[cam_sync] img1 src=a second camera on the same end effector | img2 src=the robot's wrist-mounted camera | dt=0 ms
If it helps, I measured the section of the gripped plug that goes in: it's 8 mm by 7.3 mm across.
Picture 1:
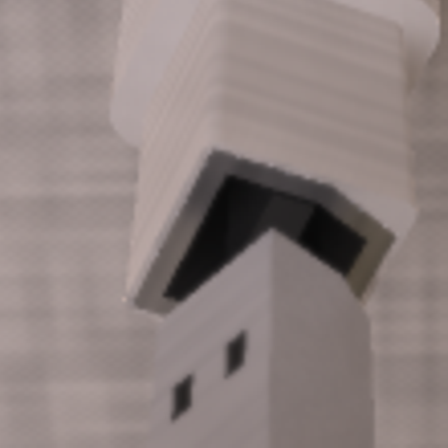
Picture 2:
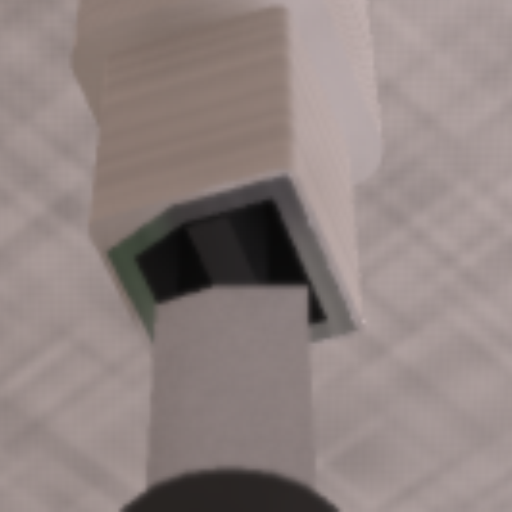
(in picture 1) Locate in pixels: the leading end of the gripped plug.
(272, 310)

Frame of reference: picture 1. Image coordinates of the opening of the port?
(269, 258)

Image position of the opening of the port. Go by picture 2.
(227, 279)

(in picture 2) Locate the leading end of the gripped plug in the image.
(231, 344)

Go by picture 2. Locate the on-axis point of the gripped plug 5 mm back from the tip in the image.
(231, 429)

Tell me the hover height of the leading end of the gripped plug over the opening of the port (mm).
3.6 mm

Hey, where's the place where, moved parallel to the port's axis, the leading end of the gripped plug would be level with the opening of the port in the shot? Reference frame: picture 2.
(231, 287)

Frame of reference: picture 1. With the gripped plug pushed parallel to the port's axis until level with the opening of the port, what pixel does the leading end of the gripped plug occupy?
(274, 250)

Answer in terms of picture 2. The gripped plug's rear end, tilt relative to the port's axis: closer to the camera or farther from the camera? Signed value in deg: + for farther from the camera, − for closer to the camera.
0

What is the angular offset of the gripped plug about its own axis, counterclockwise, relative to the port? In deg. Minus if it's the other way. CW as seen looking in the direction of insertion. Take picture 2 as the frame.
-20

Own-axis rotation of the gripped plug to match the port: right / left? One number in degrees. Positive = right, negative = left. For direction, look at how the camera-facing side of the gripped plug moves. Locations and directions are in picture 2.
-20

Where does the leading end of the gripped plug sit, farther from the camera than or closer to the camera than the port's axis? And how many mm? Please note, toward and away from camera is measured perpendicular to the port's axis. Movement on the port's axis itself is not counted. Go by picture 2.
farther, 0.6 mm

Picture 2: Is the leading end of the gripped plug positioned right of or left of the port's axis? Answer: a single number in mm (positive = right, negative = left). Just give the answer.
+0.2
